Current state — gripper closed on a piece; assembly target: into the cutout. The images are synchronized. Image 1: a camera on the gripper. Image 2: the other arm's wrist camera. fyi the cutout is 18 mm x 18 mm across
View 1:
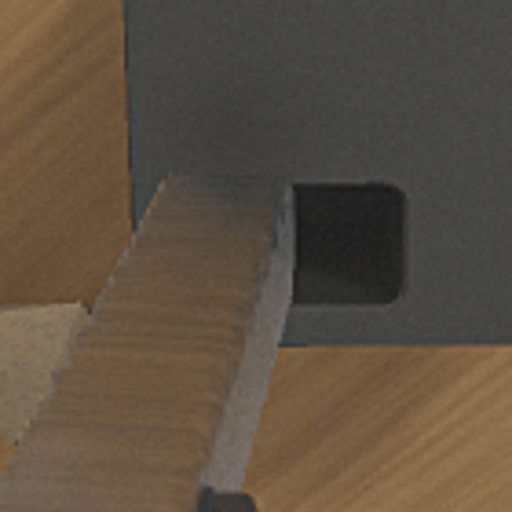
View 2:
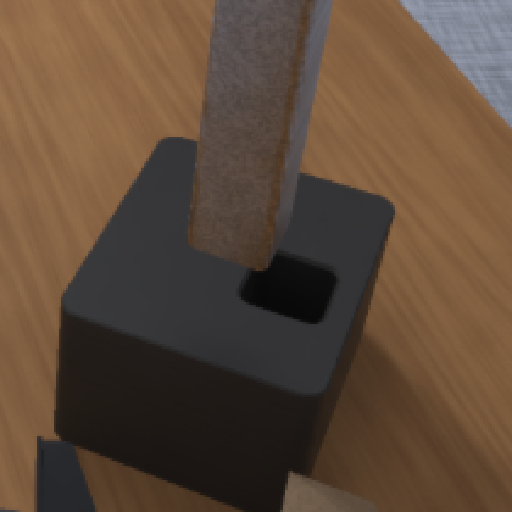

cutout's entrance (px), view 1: (338, 247)
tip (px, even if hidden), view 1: (227, 236)
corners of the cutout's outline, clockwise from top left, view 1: (274, 188), (402, 186), (401, 306), (275, 307)
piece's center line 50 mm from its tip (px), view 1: (160, 408)
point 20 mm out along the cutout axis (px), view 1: (343, 300)
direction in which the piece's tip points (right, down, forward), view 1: [0.14, -0.27, 0.95]
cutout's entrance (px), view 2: (290, 284)
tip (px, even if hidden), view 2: (238, 232)
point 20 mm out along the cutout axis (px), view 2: (304, 216)
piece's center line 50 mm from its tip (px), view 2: (268, 43)
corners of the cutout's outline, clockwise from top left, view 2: (262, 246), (341, 271), (319, 324), (237, 297)
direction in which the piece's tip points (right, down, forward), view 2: [0.02, 0.71, 0.70]
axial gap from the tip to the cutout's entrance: 23.2 mm
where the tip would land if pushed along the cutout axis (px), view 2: (224, 313)
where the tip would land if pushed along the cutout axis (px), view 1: (233, 181)
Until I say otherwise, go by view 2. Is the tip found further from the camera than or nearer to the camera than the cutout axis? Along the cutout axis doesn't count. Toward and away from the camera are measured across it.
nearer
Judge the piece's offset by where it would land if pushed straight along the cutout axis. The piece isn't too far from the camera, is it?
No, it isn't.
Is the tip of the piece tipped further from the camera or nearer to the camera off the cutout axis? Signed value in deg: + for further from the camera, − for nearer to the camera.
6.0
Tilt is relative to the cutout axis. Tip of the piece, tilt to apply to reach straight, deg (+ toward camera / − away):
6.0°
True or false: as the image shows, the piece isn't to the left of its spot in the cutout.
False
